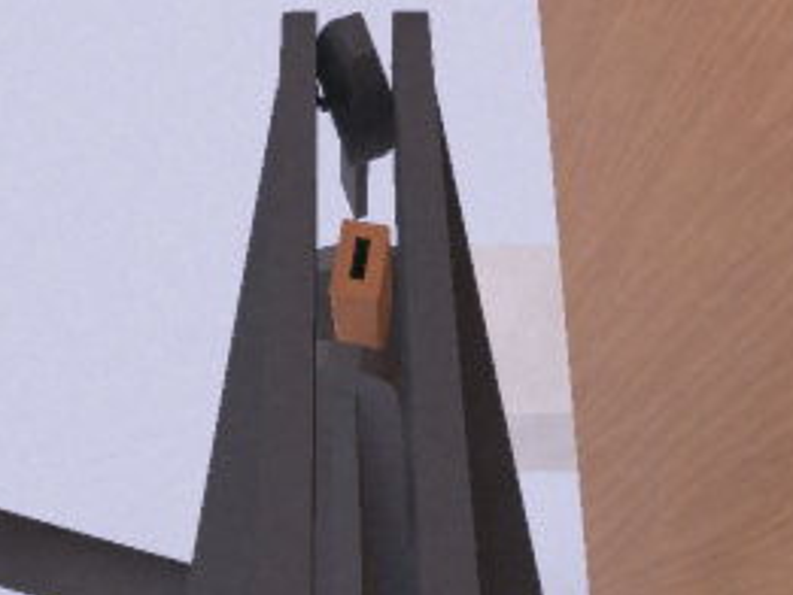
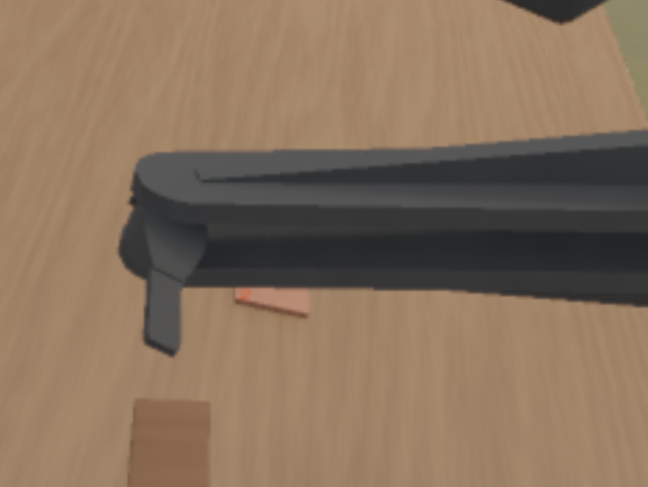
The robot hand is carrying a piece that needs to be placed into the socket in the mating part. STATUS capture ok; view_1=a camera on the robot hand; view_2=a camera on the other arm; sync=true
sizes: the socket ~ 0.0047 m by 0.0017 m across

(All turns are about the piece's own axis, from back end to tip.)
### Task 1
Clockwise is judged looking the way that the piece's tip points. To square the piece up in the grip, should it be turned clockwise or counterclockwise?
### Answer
clockwise
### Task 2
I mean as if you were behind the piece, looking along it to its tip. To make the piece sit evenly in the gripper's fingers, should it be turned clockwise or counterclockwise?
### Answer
clockwise
